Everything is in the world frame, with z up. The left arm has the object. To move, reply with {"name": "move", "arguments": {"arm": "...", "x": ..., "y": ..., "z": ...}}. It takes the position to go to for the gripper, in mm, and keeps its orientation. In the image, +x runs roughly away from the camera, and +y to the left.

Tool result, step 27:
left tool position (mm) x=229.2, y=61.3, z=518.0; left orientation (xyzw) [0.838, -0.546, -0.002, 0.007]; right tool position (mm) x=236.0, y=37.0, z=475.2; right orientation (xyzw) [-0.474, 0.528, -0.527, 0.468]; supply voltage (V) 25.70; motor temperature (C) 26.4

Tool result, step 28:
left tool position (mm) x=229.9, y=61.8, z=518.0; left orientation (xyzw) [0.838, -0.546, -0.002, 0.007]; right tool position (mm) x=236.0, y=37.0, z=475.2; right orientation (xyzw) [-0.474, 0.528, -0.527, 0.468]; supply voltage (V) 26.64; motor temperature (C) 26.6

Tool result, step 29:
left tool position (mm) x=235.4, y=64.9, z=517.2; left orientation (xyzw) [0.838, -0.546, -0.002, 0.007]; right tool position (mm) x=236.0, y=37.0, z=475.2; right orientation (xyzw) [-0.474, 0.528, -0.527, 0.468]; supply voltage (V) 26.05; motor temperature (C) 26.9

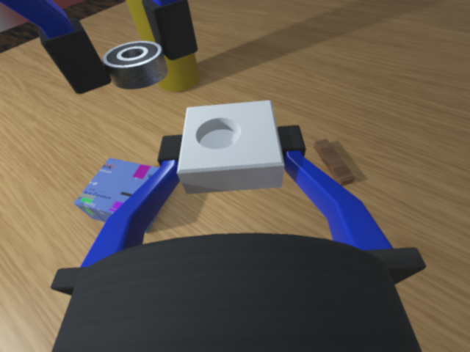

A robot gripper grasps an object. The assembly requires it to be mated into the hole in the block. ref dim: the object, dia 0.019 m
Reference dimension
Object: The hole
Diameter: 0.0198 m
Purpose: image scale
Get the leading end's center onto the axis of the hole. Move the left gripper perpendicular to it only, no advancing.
{"name": "move", "arguments": {"arm": "left", "x": 232.4, "y": 42.4, "z": 517.3}}
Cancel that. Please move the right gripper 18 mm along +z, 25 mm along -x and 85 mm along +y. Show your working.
Now at x=236.0, y=37.0, z=475.2
Move by x=-25.0, y=85.0, z=18.0
x: 236.0 - 25.0 = 211.0
y: 37.0 + 85.0 = 122.0
z: 475.2 + 18.0 = 493.2
Answer: {"name": "move", "arguments": {"arm": "right", "x": 211.0, "y": 122.0, "z": 493.2}}
